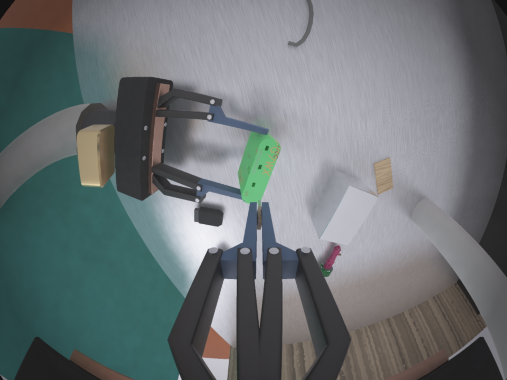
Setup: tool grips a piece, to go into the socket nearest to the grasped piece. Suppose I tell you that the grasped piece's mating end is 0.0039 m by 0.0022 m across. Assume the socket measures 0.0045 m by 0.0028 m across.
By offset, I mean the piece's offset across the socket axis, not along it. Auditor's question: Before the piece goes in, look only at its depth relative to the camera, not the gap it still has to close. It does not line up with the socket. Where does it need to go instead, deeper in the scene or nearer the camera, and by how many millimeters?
Nearer the camera, 3.2 mm

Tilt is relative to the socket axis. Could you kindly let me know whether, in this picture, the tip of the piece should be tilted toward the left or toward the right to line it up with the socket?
The tip should be tilted toward the left.

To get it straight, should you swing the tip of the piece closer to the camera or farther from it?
closer

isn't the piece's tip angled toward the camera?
no

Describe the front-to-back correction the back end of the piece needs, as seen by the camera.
Leaning away from the camera
